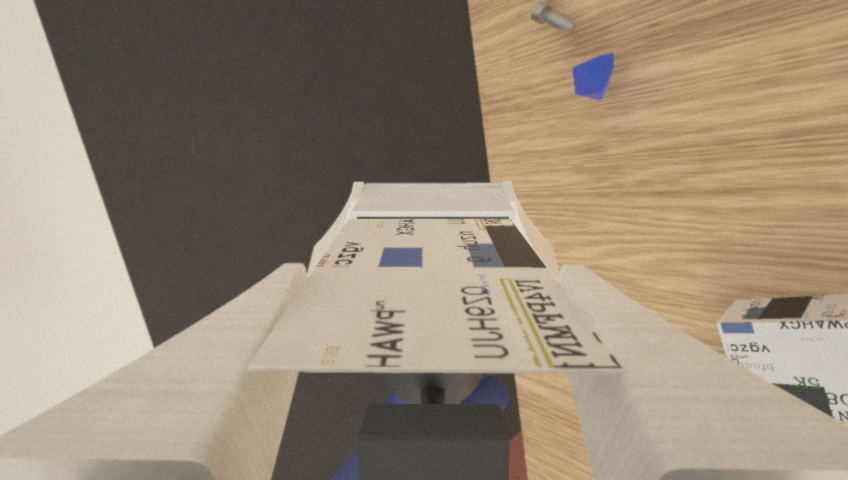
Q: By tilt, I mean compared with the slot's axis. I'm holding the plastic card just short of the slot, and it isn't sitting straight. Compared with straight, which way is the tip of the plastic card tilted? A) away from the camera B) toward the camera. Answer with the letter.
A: A

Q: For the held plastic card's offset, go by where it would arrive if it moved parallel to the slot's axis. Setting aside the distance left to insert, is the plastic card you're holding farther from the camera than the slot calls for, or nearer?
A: Nearer

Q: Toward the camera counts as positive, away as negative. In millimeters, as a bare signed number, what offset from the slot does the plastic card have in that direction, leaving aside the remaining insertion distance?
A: 2

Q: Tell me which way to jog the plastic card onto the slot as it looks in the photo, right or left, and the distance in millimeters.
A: Right, 1 millimeter
